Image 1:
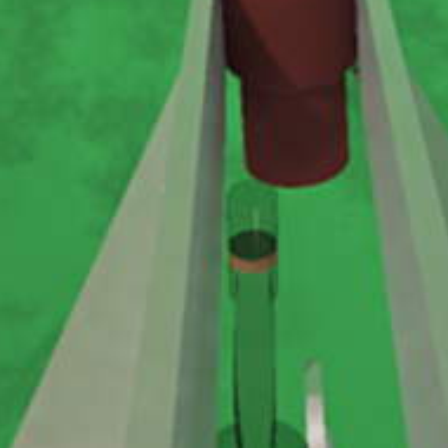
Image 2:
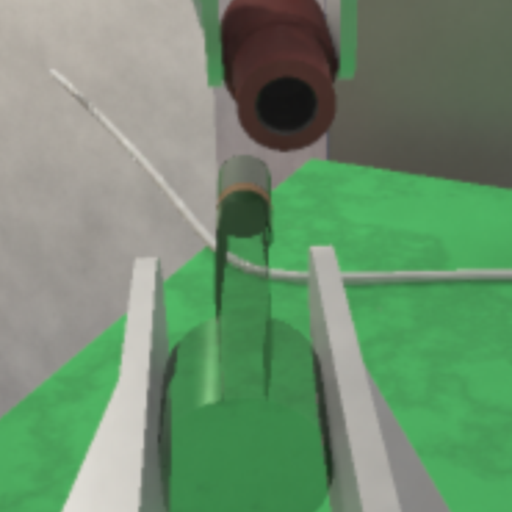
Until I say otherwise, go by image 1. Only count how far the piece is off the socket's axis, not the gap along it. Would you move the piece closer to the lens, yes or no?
Yes
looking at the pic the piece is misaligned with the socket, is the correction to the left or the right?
to the right
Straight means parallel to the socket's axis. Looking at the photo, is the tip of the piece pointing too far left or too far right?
It's pointing too far right.
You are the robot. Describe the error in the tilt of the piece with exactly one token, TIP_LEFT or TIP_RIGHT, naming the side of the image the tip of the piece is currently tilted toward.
TIP_RIGHT
